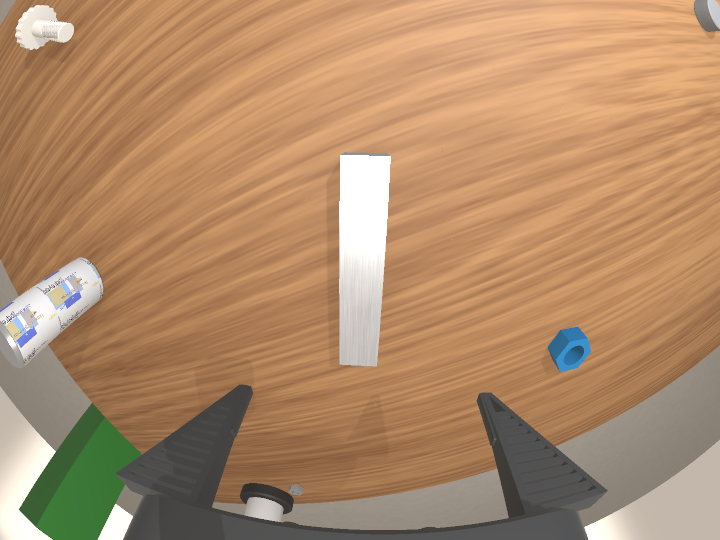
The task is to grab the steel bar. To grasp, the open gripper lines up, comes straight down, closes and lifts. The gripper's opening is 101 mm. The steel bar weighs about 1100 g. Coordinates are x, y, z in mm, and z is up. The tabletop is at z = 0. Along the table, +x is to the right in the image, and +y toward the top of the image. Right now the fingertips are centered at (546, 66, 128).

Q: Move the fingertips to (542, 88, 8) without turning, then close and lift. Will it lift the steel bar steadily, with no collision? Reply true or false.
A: true

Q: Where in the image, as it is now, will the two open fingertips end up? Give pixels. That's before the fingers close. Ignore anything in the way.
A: (294, 248) and (432, 252)

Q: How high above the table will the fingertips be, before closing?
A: 8 mm

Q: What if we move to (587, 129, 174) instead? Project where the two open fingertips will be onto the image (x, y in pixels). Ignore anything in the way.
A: (311, 351) and (675, 335)

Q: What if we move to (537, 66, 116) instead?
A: (241, 370) and (452, 379)
